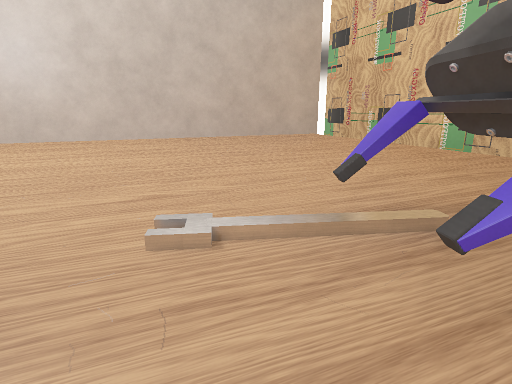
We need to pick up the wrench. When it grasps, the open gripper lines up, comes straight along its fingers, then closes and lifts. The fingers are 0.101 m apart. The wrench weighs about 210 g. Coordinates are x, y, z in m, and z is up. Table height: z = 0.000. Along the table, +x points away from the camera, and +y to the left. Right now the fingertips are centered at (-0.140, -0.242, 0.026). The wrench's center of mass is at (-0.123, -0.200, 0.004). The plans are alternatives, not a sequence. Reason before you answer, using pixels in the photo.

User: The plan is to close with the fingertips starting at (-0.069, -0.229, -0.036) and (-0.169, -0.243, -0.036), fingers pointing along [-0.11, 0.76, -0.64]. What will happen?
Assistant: Open fingertips: (318, 248) and (386, 337)
Their height above the table: -0.036 m
Way in: a finger hits the table at (505, 273).
Answer: A finger hits the table on the way in.

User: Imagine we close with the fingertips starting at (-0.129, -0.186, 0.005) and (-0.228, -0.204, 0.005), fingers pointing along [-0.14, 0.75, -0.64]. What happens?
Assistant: Open fingertips: (267, 228) and (348, 367)
Their height above the table: 0.005 m
Way in: a finger hits the wrench at (282, 216).
Answer: A finger hits the wrench on the way in.

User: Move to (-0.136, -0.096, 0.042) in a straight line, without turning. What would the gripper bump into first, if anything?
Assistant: Path of the gripper's tip: (375, 199) to (96, 167)
Height above the table: 0.026 m to 0.042 m
Nothing is in the way.
Answer: Nothing

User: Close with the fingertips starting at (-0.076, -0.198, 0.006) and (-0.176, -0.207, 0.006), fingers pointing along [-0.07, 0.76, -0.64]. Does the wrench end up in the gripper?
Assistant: Open fingertips: (280, 200) and (321, 266)
Their height above the table: 0.006 m
Way in: clear.
The fingers overlap it by 0.007 m from their tips.
Width at the pads: 0.013 m
Once gripped, the pads press on it head-on.
Weight: about 210 g
Center of mass: (291, 225)
The pads can hold that.
Answer: Yes.

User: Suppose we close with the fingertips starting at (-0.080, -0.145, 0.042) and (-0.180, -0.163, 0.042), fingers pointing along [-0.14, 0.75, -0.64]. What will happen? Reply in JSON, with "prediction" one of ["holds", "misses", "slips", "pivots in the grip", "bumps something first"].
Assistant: Open fingertips: (206, 153) and (213, 187)
Their height above the table: 0.042 m
Way in: clear.
Between the pads: nothing. They close 0.041 m to the side of it.
Answer: {"prediction": "misses"}

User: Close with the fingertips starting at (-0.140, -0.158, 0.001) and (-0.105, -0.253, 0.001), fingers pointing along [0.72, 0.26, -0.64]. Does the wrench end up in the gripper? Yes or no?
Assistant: Open fingertips: (216, 242) and (368, 220)
Their height above the table: 0.001 m
Way in: a finger hits the wrench at (397, 215).
Answer: No
